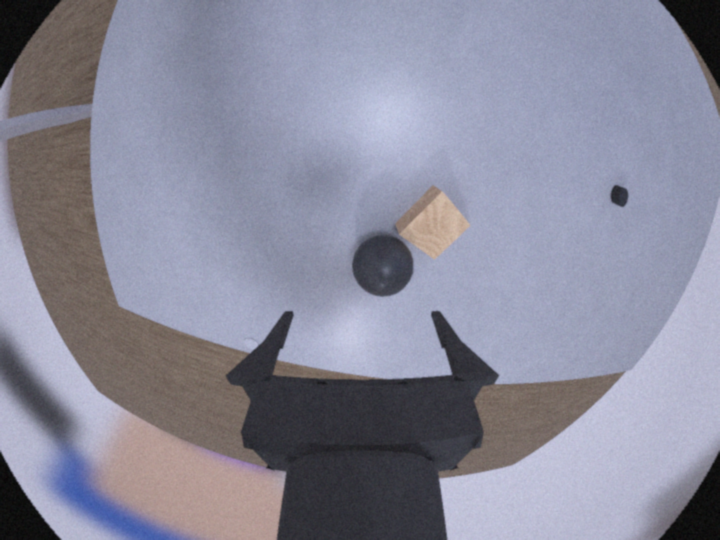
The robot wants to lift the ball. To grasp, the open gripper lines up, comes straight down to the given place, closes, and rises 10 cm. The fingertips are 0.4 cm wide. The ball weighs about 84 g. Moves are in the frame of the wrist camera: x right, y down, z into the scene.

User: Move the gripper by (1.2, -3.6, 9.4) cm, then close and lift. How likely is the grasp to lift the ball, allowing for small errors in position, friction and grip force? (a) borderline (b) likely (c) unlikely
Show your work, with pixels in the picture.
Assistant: Open fingertips: (328, 263) and (416, 262)
Their height above the table: 3.5 cm
Way in: clear.
The fingers overlap it by 3.0 cm from their tips.
Width at the pads: 6.2 cm
Once gripped, the pads press on it about 15° from head-on.
Weight: about 84 g
Center of mass: (382, 265), 0.5 cm horizontally from the middle of where it's gripped
The pads can hold that.
Answer: b

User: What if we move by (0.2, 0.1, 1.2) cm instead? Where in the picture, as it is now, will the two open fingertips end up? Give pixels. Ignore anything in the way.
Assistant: (300, 311) and (428, 311)

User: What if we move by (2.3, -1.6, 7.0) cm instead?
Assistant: (337, 284) and (434, 283)

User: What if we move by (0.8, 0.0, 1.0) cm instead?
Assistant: (308, 311) and (438, 310)

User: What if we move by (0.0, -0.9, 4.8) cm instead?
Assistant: (307, 293) and (415, 292)
